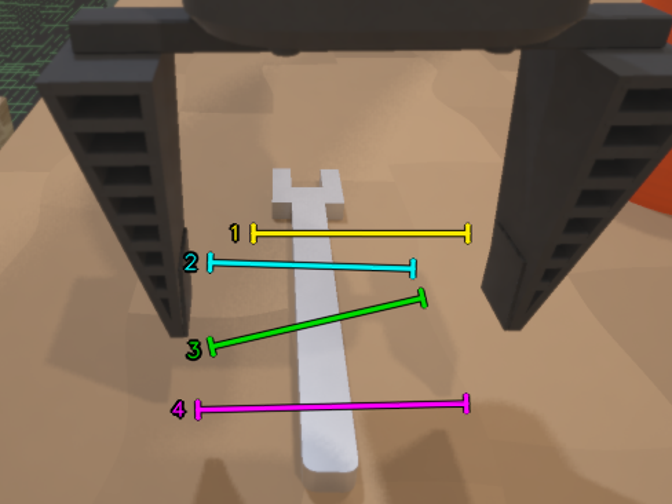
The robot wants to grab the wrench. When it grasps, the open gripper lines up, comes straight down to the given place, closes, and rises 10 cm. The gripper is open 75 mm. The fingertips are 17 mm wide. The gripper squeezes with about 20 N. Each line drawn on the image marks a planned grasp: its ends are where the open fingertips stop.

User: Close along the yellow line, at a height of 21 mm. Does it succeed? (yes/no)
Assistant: no
